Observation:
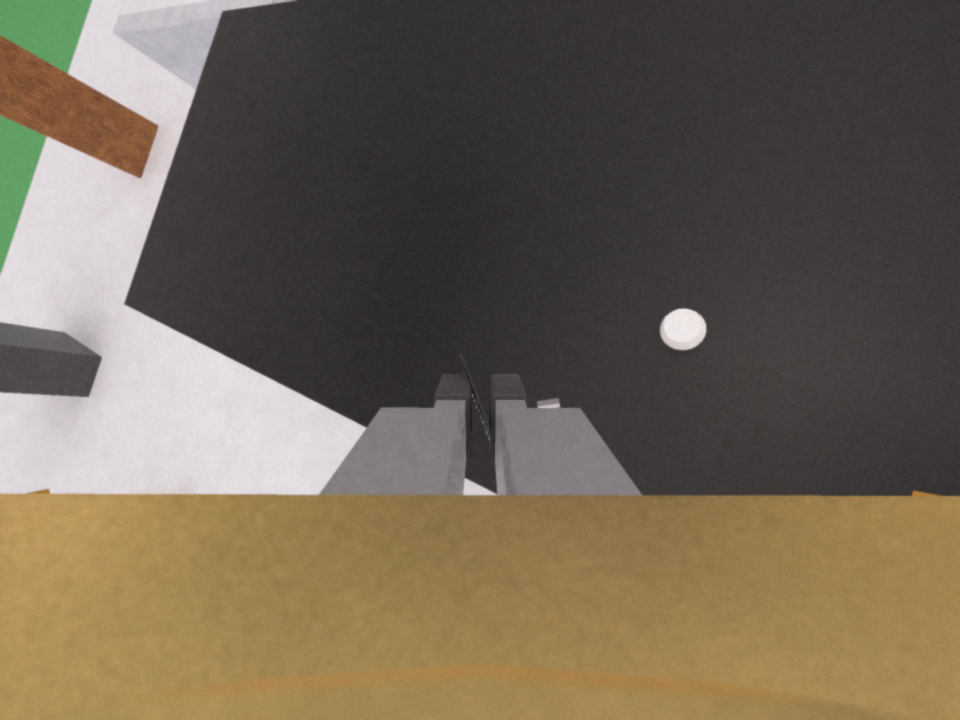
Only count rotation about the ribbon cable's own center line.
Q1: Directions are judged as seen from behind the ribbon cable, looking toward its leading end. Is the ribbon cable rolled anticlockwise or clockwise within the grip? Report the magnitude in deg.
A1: Anticlockwise, 21°
